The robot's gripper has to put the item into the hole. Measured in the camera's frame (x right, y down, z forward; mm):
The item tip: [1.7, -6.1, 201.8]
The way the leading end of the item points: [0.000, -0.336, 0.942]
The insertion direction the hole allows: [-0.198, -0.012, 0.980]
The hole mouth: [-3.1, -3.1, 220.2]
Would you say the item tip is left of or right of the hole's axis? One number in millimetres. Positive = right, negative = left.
+1.0
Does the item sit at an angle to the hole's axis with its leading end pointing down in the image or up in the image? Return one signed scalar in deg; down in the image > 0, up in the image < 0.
-19
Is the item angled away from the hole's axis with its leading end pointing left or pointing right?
right
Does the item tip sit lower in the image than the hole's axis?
no
